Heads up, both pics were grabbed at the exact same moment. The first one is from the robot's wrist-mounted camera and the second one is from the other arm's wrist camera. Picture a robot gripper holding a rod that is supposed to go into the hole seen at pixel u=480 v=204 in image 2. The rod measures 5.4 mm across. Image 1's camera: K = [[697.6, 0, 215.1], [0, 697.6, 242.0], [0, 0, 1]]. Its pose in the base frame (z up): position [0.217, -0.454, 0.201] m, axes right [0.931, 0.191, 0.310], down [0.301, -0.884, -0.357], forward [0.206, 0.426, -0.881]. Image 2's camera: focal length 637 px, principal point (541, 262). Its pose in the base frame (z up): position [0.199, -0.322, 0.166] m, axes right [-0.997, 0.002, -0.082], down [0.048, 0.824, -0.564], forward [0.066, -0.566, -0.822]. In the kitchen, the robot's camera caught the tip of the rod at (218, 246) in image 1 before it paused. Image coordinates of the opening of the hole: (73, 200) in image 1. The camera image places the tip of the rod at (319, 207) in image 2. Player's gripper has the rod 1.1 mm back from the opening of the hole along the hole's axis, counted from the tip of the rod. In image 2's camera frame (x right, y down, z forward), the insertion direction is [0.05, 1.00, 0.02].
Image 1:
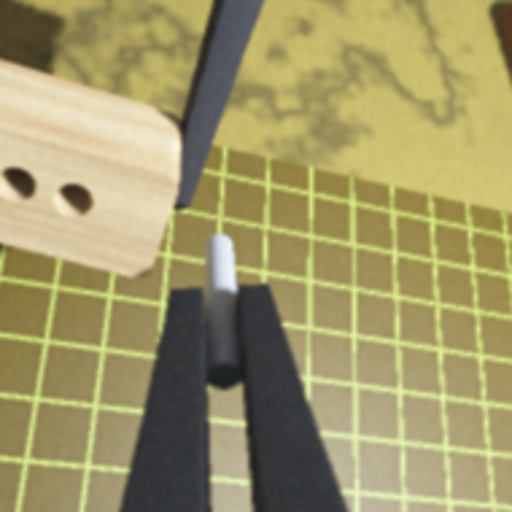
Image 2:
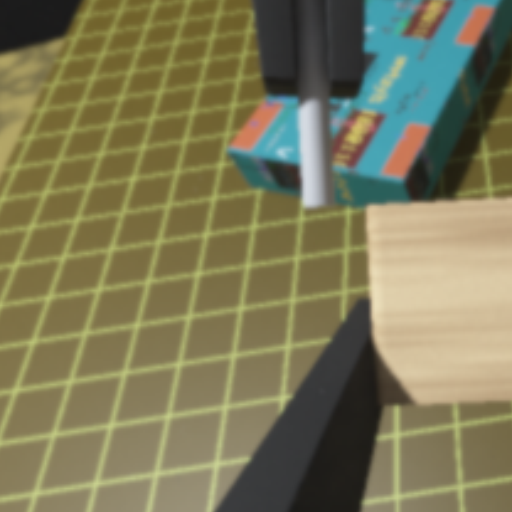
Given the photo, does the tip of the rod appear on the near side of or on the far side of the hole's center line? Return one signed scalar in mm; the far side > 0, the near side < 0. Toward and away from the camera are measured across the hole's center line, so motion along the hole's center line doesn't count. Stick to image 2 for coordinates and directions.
7.4
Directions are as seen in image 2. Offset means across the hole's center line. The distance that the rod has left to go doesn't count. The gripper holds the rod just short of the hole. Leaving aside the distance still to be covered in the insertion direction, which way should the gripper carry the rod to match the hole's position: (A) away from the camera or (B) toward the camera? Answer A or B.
B
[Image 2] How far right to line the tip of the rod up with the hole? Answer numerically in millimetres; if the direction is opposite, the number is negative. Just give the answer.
28.2
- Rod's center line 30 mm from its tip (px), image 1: (222, 342)
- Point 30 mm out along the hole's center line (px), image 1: (44, 290)
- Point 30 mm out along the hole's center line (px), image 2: (472, 34)
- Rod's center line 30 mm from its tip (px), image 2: (311, 39)
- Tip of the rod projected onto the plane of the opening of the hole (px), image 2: (320, 213)
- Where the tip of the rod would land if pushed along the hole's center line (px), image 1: (217, 243)
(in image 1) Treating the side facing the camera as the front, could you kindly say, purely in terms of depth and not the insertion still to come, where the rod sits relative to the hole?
Behind it
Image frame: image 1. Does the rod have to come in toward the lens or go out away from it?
in
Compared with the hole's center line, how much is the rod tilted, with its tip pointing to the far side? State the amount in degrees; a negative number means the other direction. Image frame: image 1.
-0.1
